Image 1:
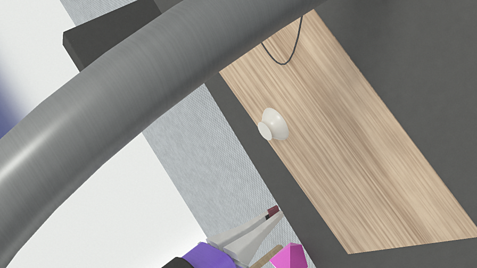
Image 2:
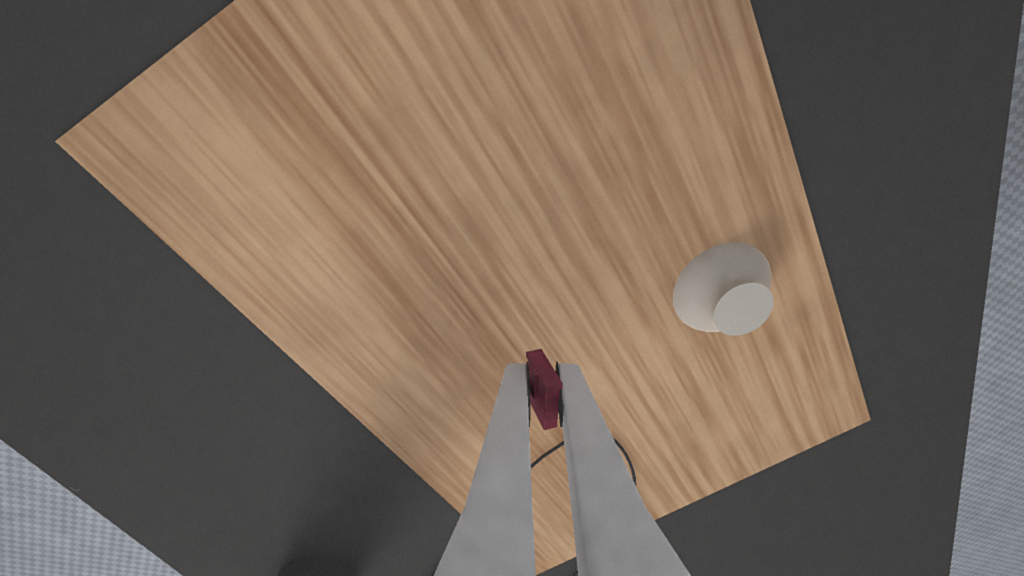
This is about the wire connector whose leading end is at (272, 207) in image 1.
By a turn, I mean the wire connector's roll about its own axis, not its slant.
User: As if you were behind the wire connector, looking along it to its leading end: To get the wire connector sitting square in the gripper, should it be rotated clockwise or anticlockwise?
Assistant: Clockwise
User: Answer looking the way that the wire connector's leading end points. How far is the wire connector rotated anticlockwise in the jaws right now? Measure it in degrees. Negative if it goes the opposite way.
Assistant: 18
